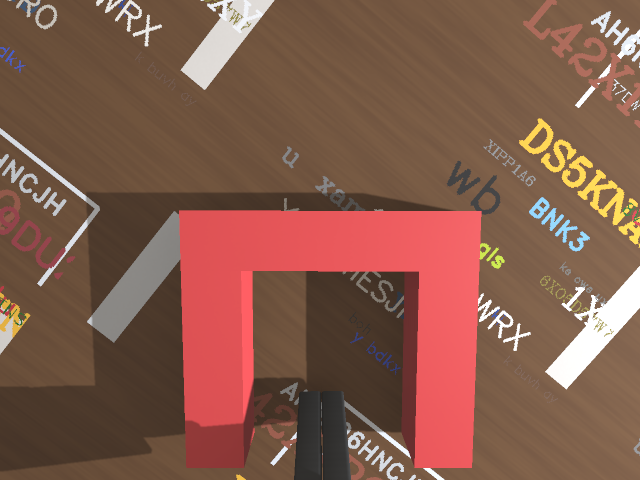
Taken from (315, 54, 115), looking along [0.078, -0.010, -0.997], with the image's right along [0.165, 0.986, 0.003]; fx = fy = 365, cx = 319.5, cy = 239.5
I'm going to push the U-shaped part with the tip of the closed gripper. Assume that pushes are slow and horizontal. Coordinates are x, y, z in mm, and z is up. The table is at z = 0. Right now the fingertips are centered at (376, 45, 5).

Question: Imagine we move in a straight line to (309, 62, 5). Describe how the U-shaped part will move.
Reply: It slides along with almost no turn.

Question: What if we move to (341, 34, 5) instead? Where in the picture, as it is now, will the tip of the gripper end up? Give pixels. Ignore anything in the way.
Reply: (269, 305)

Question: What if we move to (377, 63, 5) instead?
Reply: (378, 400)
